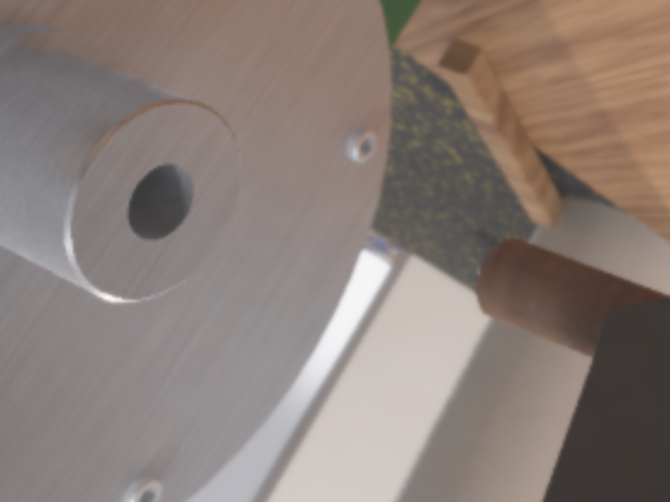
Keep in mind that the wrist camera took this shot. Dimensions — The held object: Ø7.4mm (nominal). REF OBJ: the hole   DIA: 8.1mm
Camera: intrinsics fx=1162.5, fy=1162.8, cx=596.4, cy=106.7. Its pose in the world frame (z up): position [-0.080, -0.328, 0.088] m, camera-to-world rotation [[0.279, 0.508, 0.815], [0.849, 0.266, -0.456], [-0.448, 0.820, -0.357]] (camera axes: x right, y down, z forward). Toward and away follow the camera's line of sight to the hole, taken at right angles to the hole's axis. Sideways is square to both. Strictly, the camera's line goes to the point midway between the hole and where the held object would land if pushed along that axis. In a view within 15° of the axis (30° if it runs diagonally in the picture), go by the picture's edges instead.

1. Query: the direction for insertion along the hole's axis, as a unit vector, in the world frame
[0.00, -1.00, 0.00]
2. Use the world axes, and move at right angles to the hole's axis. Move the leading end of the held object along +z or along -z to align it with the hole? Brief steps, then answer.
Move toward the bottom of the picture ≈ 6.1 mm, along [0.19, 0.00, 0.98]
Move to the far side ≈ -3.8 mm, along [0.98, 0.00, -0.19]
z: 6.1 × 0.98 + -3.8 × -0.19 = 6.7 mm
So: +z
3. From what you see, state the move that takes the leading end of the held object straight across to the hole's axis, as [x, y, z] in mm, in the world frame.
[-2.6, 0.0, 6.7]
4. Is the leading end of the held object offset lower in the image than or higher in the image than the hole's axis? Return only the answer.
Higher
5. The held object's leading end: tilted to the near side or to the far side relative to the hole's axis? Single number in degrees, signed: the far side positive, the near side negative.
-10
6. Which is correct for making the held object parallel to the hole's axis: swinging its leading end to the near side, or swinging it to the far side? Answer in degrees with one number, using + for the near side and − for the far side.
-10
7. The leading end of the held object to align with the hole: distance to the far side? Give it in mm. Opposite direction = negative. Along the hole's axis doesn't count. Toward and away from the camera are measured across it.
-3.8
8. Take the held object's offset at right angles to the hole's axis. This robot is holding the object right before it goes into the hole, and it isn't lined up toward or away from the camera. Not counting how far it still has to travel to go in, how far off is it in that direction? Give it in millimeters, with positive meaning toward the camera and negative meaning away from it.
-3.8 mm
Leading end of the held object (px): [489, 272]
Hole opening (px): [161, 202]
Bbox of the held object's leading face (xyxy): [475, 243, 503, 300]
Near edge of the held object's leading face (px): [481, 267]
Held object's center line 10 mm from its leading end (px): [589, 310]
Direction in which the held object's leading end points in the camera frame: [-0.91, -0.30, 0.30]
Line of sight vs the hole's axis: 45 degrees
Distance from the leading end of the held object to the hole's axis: 7.2 mm
